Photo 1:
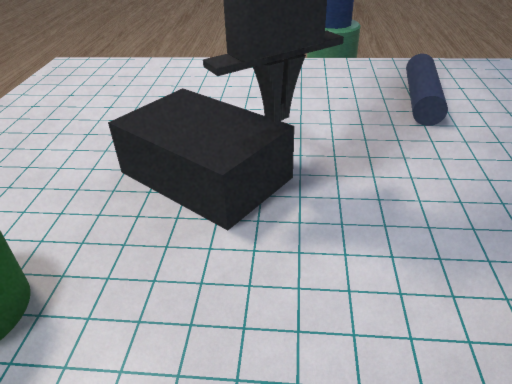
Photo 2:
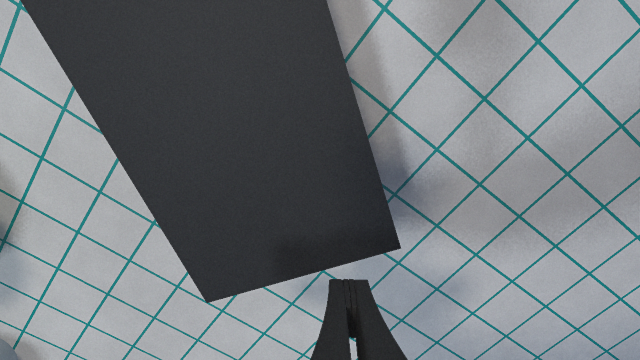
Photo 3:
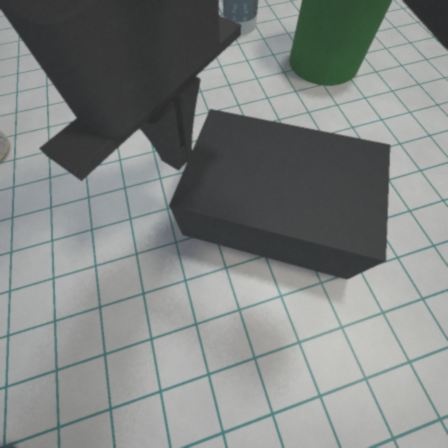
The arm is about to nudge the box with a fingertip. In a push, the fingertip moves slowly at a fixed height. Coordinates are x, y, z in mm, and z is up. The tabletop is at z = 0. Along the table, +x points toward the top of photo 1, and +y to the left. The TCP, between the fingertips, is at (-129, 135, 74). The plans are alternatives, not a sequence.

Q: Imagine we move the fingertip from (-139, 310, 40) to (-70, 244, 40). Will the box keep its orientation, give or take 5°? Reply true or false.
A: false

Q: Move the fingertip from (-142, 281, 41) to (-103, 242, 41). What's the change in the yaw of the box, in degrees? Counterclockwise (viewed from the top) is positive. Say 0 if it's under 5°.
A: -14

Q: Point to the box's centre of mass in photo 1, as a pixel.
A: (202, 150)

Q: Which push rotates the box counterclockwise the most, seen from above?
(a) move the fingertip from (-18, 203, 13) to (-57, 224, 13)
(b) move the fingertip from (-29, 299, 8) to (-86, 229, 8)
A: (a)

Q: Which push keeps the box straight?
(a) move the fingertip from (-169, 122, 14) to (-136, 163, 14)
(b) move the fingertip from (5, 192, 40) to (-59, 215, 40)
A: (a)

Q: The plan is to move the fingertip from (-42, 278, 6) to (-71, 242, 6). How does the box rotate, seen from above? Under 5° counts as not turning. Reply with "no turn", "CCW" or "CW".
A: no turn
